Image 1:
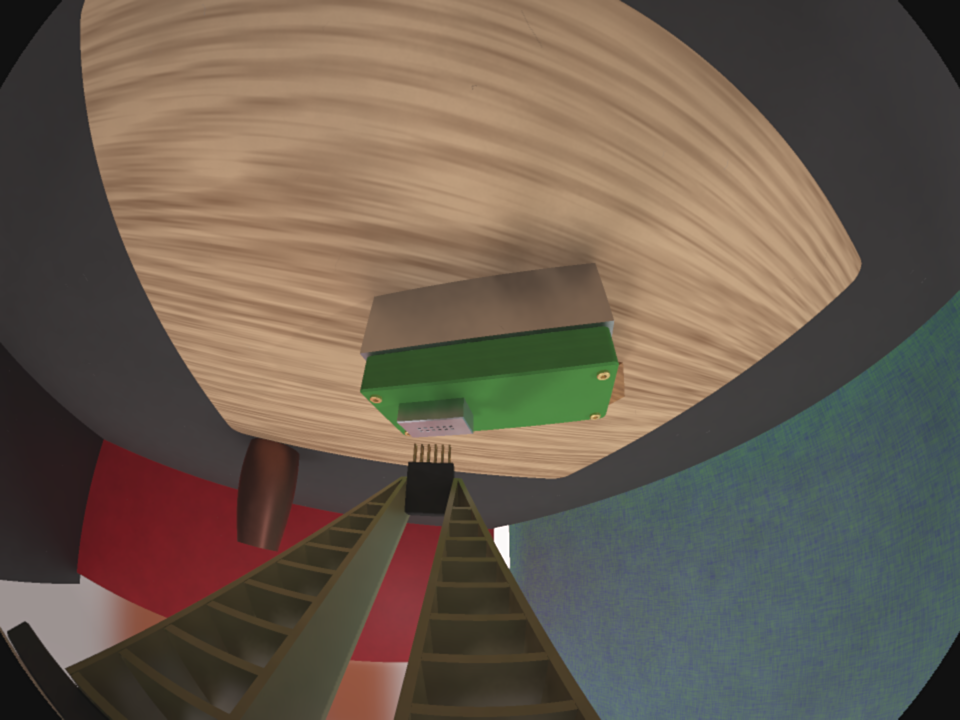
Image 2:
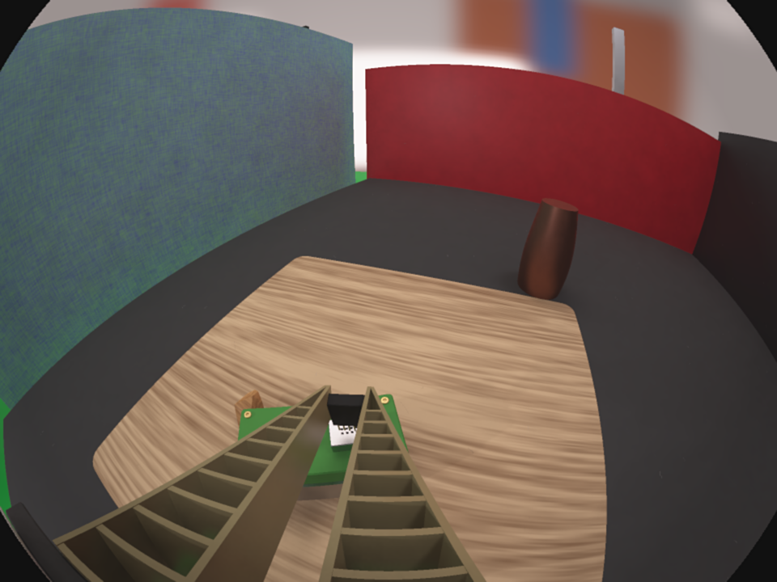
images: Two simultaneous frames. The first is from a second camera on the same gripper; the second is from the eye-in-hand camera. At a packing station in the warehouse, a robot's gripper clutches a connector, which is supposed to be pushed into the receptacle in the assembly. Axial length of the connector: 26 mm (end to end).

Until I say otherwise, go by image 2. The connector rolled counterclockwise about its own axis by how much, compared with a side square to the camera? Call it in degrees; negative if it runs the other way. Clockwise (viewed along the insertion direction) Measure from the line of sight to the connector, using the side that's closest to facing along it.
-15
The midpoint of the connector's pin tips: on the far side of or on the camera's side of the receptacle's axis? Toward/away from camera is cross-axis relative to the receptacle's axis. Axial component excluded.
Camera's side
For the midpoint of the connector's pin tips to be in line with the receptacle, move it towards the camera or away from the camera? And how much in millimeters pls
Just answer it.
Away, 3.3 mm
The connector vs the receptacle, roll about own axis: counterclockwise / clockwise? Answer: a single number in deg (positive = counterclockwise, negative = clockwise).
-12
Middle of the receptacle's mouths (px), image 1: (435, 428)
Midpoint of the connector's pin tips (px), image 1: (432, 445)
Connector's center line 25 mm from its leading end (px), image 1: (429, 512)
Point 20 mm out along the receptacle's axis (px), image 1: (433, 478)
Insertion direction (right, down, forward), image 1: [0.00, -0.83, 0.56]
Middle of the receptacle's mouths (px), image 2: (354, 429)
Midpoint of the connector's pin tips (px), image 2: (352, 428)
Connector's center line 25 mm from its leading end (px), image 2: (346, 400)
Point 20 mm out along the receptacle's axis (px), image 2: (350, 410)
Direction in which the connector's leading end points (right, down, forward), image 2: [0.00, 0.83, 0.56]
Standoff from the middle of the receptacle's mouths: 8.2 mm
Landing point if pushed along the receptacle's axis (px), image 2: (354, 435)
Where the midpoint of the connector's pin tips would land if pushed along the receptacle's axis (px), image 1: (434, 425)
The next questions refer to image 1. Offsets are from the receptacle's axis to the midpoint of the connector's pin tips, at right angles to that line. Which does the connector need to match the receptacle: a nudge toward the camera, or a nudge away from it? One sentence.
It needs a nudge away from the camera.
